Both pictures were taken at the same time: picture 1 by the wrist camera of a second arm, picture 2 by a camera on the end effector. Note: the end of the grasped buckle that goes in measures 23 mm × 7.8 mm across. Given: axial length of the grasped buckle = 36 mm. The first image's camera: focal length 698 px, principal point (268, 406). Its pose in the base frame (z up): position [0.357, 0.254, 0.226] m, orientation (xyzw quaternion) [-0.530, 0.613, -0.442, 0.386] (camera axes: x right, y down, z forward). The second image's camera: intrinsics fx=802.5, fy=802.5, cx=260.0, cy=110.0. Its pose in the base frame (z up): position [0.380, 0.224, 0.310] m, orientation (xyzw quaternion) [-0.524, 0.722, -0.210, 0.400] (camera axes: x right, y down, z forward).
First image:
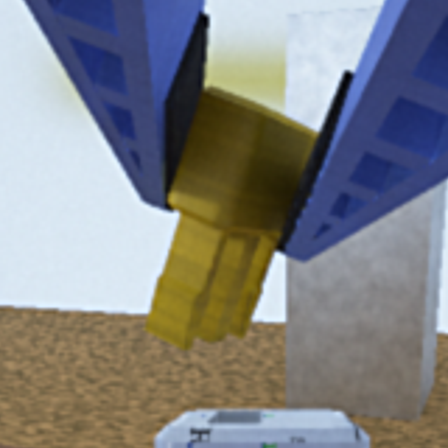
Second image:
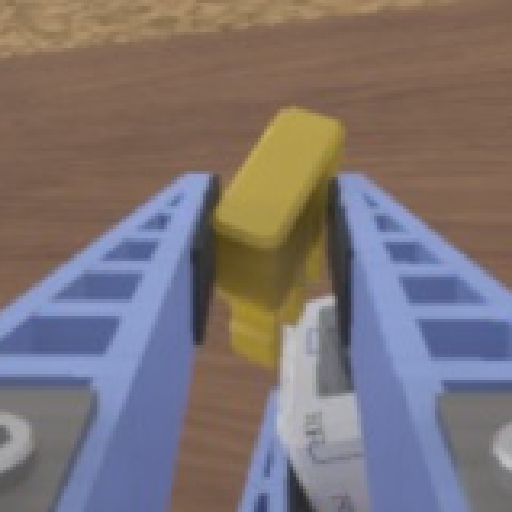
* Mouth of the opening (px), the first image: (236, 417)
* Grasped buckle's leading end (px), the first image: (198, 333)
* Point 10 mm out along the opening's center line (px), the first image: (236, 358)
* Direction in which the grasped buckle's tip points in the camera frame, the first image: [-0.34, 0.88, 0.34]
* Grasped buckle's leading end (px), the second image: (280, 311)
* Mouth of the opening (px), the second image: (339, 345)
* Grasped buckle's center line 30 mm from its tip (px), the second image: (280, 194)
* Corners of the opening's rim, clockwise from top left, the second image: (318, 307), (360, 298), (363, 390), (315, 400)
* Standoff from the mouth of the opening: 14 mm
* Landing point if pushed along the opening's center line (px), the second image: (306, 371)
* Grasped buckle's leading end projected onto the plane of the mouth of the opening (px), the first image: (198, 419)
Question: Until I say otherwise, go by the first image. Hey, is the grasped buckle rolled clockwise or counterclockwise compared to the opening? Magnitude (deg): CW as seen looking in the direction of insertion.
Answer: Clockwise, 23°
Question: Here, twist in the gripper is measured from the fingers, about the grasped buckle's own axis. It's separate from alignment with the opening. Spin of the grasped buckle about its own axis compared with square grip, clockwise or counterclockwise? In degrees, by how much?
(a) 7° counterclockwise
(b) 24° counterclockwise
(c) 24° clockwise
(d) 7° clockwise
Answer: c
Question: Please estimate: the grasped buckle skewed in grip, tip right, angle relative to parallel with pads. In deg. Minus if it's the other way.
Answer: 0
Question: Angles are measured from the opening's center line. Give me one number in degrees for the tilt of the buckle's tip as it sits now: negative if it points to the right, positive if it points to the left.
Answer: +19°
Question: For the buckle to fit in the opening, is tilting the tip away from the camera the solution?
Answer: No
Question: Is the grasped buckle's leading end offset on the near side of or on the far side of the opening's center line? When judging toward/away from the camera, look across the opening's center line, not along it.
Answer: Near side
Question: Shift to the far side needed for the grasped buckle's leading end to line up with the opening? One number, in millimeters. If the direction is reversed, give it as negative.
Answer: +4
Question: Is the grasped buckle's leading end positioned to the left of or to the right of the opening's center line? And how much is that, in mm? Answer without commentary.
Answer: Left, 6 mm
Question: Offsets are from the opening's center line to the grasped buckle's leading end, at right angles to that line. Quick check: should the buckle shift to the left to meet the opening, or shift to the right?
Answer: It should shift to the right.
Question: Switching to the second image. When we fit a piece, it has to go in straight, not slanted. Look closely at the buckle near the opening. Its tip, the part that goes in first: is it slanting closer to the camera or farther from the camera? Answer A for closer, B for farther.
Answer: B
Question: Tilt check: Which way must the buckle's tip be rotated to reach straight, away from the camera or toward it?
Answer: The tip must be rotated 22° toward the camera.
